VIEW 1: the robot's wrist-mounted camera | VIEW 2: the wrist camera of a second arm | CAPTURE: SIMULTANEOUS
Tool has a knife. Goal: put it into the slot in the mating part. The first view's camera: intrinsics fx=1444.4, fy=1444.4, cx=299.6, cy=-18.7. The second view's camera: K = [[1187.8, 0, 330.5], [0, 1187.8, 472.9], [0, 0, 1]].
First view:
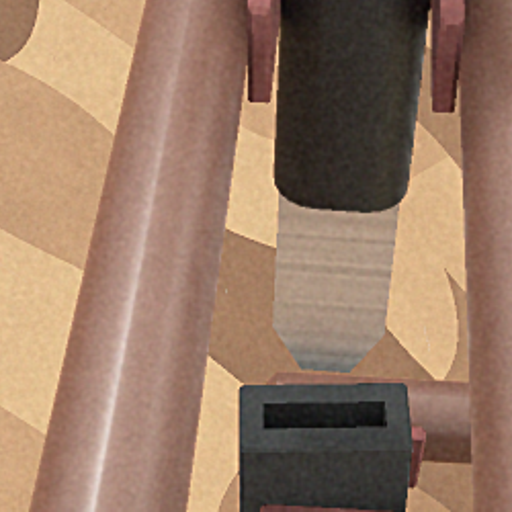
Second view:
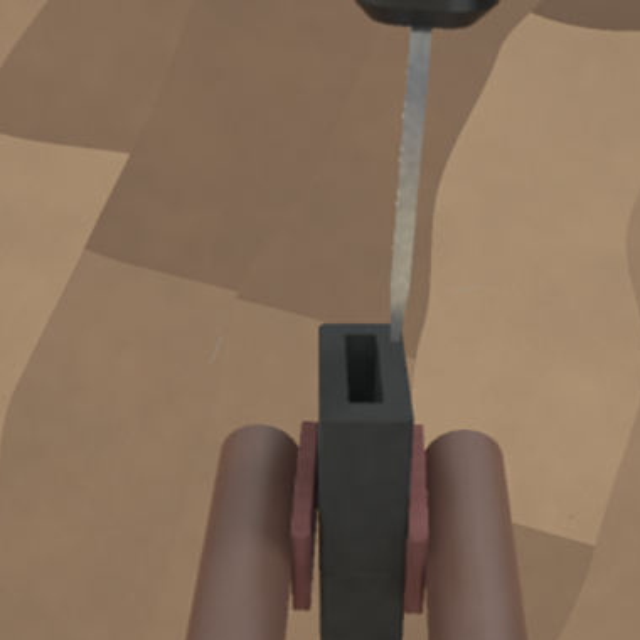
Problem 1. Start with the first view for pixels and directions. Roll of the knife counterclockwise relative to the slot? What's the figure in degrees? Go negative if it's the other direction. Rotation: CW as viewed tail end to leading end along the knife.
-5
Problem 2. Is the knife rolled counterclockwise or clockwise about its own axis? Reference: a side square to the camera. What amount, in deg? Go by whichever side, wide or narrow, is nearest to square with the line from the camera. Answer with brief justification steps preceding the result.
Across its leading end, its midline runs from (301, 366) to (349, 369)
Square to the camera, that would run from (301, 365) to (349, 370)
So it's rolled about 1° counterclockwise
Answer: counterclockwise, 1°
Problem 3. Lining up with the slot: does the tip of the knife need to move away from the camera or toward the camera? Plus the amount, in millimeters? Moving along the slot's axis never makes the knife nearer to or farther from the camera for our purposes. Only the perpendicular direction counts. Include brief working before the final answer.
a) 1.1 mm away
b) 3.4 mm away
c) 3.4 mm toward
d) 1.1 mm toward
The first view: leading end at (325, 368), slot at (324, 415)
The second view: leading end at (396, 327), slot at (363, 366)
Let g be the gap along the axis, d the offset away from the first view's camera, and s the offset to the right in the first view
s ≈ -0.2 mm
In the first view it looks 5.5 mm out along the axis: 0.56 g + 0.83 d = 5.5
In the second view it looks 4.2 mm out along the axis: 0.87 g - 0.01 d - 0.49 s = 4.2
Solving: g = 4.8 mm, d = 3.4 mm
Answer: c
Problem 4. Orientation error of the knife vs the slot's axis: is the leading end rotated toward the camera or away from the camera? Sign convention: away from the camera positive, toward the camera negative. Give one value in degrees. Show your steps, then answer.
If it were straight, the knife would be seen about 36° from end-on
It's seen about 38° from end-on
Its tail end leans 38 - 36 = 2° away from the camera, so its leading end points toward the camera
Answer: -2
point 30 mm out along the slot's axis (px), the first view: (331, 253)
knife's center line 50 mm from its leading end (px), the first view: (350, 53)
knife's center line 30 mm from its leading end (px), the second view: (419, 35)
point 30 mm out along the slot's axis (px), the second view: (369, 85)
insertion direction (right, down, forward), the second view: [0.00, 0.82, 0.57]
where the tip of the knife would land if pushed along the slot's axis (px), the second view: (394, 367)
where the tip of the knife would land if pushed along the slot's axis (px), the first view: (324, 391)
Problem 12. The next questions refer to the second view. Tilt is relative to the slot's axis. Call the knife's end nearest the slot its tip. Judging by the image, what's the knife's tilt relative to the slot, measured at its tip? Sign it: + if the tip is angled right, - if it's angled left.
-2°
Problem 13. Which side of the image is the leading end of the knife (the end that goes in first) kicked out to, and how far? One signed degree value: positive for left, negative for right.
2°
